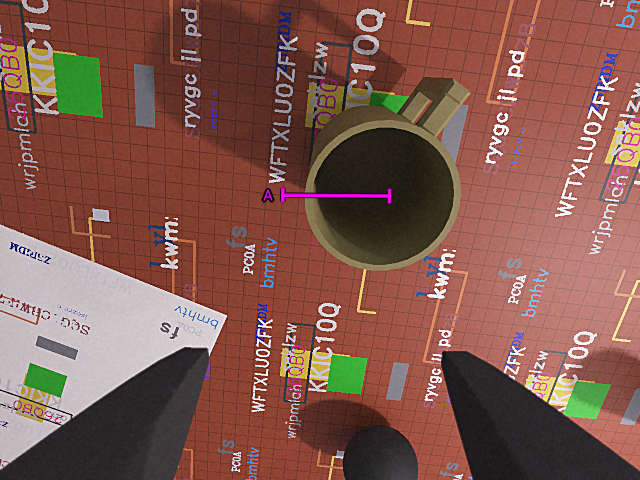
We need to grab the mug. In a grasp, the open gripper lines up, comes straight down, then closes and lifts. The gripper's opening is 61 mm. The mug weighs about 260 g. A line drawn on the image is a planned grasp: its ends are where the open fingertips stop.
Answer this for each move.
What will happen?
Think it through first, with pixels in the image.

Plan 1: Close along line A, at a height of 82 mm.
Open fingertips: (282, 195) and (389, 196)
Way in: clear.
The fingers overlap it by 23 mm from their tips.
Width at the pads: 4 mm
Once gripped, the pads press on it about 10° from head-on.
Weight: about 260 g
Center of mass: (377, 167), 42 mm horizontally from the middle of where it's gripped
The pads can hold that.
Answer: It's held firmly, and lifts cleanly.
